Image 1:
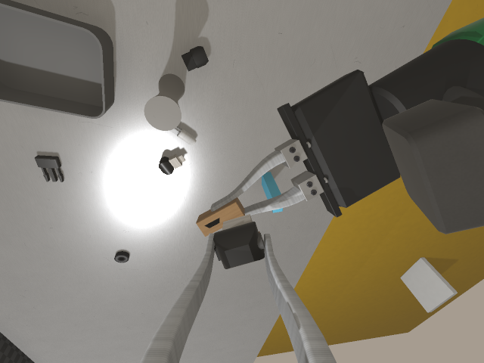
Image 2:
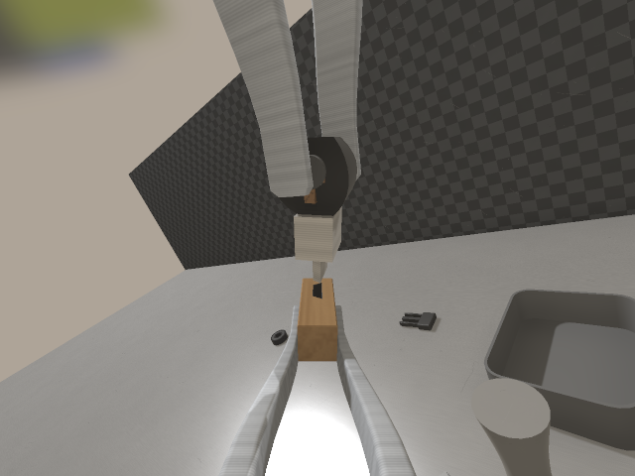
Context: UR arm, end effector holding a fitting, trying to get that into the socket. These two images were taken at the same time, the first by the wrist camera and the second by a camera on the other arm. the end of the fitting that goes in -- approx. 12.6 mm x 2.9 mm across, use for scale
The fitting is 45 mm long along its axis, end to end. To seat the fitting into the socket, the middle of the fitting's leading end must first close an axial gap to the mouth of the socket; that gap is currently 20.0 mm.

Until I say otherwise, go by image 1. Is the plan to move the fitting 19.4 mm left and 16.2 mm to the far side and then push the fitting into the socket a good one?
No. Turn the fitting 12.2° counterclockwise, as seen from its tail end. Then make that move, and guide it straight in.
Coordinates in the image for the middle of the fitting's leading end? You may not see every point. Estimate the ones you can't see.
[239, 219]
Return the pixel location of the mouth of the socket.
[213, 223]
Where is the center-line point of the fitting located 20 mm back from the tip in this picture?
[239, 233]
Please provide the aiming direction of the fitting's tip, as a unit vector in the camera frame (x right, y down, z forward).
[-0.02, -0.27, 0.96]
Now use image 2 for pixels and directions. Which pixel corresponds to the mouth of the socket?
[317, 290]
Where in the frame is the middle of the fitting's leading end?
[320, 274]
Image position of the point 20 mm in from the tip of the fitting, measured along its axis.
[319, 218]
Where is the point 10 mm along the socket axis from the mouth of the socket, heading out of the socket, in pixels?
[317, 269]
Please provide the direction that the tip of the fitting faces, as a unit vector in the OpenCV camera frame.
[0.01, 0.95, 0.33]
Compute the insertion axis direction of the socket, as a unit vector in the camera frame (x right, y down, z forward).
[0.00, 0.95, 0.32]
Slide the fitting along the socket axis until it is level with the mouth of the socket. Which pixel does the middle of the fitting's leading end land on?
[319, 324]
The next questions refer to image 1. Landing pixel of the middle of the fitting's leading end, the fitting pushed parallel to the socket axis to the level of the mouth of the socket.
[239, 208]
